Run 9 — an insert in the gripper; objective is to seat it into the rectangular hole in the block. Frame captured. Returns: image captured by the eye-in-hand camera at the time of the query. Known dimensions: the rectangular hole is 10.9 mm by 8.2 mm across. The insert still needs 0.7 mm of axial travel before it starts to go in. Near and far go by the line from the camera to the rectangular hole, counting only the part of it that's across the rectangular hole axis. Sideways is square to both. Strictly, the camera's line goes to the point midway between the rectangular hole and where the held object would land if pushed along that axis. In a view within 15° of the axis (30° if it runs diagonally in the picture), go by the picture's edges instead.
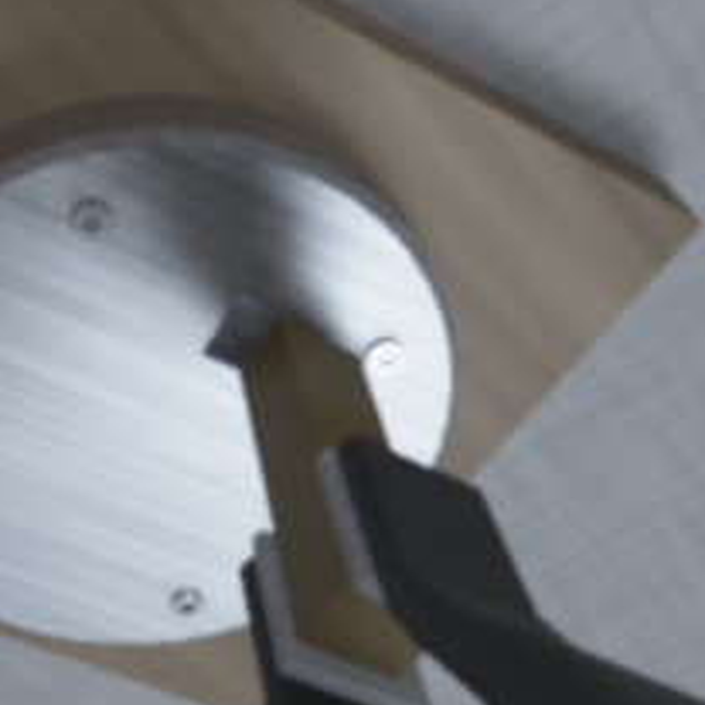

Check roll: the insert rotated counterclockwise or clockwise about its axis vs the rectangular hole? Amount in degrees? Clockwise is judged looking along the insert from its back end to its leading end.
0.5° clockwise
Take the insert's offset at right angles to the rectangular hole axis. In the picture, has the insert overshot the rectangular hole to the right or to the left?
It has overshot to the right.
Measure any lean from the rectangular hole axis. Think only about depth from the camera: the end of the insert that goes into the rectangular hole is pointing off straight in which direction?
Toward the camera
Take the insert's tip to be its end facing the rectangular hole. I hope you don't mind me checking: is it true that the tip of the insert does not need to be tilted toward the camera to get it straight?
Yes
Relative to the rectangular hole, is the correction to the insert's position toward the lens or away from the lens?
Toward the lens
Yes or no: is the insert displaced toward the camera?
No
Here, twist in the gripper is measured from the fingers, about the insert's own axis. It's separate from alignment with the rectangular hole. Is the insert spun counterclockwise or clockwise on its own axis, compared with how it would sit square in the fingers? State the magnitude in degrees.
0.0°
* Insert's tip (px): [298, 364]
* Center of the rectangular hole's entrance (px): [263, 344]
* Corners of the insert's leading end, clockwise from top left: [278, 316], [362, 355], [317, 409], [235, 373]
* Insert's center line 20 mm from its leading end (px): [333, 485]
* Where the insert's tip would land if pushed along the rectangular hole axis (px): [297, 360]
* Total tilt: 2.2°
